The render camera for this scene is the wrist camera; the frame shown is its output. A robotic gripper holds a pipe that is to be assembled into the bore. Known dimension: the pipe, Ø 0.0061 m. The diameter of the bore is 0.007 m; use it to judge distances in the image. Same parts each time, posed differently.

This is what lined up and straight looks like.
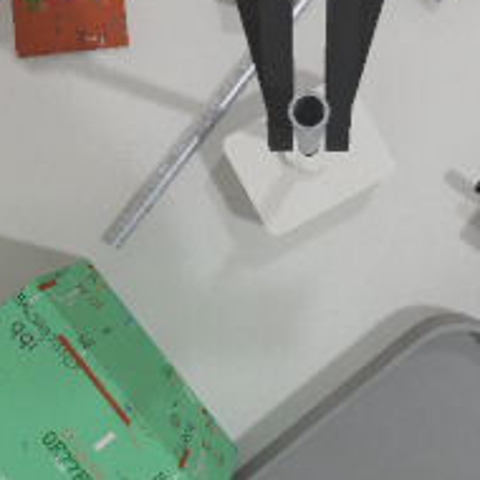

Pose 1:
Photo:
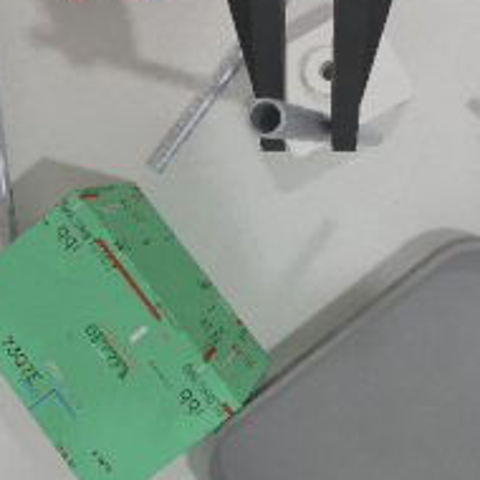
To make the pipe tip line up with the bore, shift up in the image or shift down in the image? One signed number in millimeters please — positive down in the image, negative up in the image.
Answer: -24
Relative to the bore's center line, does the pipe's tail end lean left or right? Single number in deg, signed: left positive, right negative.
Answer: +5
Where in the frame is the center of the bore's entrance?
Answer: (328, 70)
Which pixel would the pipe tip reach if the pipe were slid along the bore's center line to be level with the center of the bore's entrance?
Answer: (376, 138)
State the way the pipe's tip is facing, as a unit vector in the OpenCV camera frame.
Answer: [0.20, 0.01, 0.98]

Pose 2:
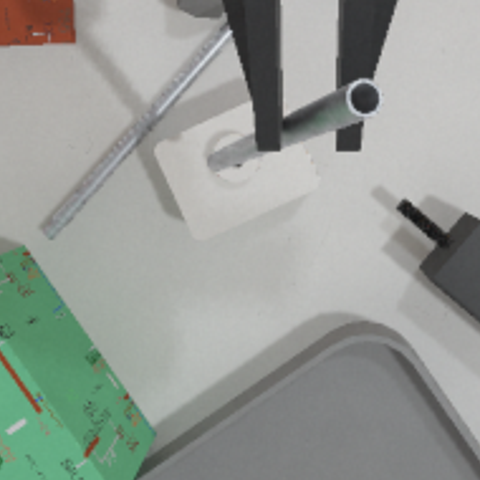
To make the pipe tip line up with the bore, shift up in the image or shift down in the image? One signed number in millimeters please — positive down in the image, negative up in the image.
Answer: 0
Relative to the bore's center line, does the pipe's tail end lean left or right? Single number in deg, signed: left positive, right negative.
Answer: -18
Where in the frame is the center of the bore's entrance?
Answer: (235, 158)
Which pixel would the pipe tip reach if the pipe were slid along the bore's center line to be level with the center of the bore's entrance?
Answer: (225, 159)
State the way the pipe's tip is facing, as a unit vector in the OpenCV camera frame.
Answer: [-0.31, 0.10, 0.94]

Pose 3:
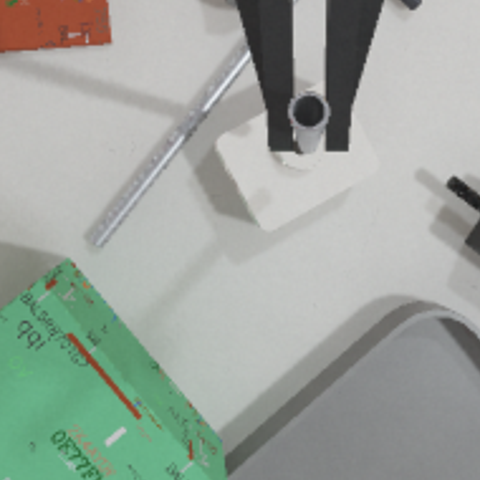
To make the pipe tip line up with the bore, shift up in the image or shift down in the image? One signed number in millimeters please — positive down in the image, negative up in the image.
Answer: -1
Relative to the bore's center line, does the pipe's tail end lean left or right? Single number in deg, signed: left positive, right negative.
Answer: +10
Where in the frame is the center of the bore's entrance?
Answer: (301, 145)
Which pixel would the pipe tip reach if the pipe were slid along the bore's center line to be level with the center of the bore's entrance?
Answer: (297, 147)
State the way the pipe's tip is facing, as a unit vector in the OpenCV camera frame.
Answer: [-0.01, 0.04, 1.00]

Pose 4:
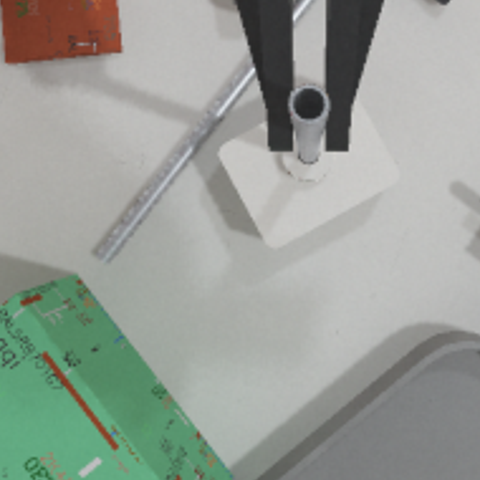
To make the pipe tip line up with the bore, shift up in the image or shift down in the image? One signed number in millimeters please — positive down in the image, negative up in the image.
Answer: 0
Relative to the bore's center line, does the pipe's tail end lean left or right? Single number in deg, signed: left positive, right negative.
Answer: 0
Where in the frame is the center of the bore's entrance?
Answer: (308, 154)
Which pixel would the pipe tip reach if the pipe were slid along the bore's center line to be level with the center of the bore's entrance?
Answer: (308, 153)
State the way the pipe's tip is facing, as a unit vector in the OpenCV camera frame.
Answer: [-0.01, 0.07, 1.00]

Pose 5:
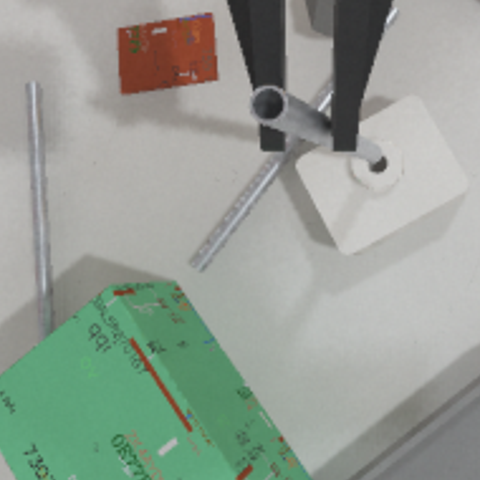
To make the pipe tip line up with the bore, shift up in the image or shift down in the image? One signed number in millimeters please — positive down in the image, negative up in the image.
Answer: +1
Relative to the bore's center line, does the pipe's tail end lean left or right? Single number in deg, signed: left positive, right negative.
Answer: 0
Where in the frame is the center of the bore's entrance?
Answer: (377, 163)
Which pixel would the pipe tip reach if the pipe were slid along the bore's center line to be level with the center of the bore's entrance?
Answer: (378, 160)
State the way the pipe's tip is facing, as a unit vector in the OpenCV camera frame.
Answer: [0.20, 0.07, 0.98]

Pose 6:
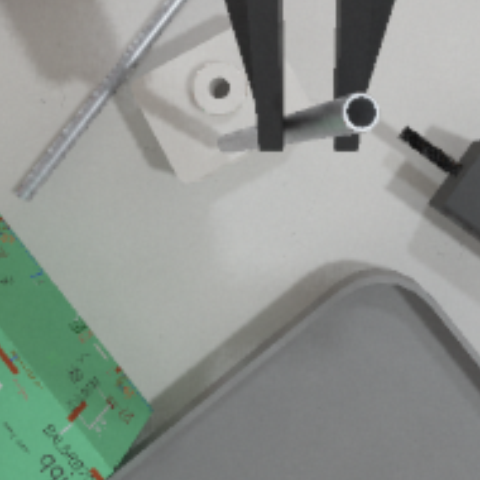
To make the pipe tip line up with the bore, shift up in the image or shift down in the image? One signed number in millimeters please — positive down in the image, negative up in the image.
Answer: -18
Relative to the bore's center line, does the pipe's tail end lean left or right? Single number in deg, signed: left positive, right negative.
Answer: -16
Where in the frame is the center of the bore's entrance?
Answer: (219, 88)
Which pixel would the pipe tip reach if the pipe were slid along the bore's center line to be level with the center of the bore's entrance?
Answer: (228, 144)
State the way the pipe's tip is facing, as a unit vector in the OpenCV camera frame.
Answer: [-0.28, 0.04, 0.96]

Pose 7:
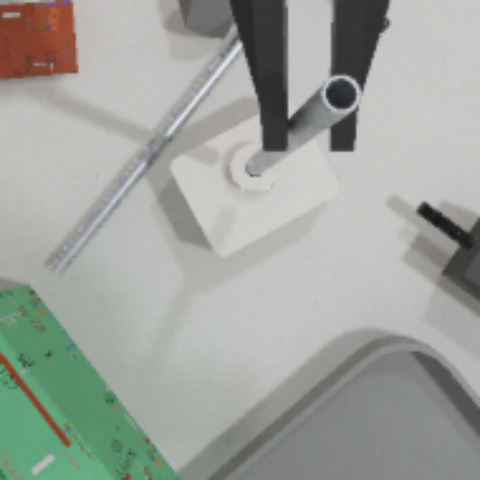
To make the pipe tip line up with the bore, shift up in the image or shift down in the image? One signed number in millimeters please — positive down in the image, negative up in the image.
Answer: -1
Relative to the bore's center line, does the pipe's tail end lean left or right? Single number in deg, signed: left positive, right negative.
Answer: -6
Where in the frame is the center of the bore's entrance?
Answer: (255, 167)
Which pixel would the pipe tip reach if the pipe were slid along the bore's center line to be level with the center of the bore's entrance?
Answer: (256, 171)
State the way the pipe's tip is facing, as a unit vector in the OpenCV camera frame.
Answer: [-0.18, 0.12, 0.98]
